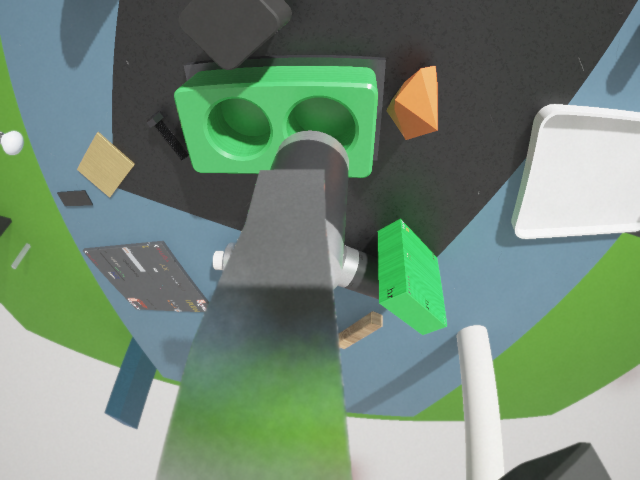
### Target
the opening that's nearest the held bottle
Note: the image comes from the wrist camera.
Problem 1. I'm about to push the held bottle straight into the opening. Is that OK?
Yes. It's lined up and straight, so push it straight in.
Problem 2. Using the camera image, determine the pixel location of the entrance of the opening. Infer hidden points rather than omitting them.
[320, 130]
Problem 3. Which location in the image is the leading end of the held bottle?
[312, 160]
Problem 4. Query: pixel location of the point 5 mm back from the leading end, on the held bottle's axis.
[311, 166]
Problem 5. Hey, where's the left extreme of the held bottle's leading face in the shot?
[280, 154]
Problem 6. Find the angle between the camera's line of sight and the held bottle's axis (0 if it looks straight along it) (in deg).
34°
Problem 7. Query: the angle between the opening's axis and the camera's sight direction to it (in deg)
28°
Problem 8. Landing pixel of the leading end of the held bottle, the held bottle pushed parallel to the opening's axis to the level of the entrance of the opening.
[319, 130]
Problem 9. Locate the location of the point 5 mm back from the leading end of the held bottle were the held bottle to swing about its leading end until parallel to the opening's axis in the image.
[311, 166]
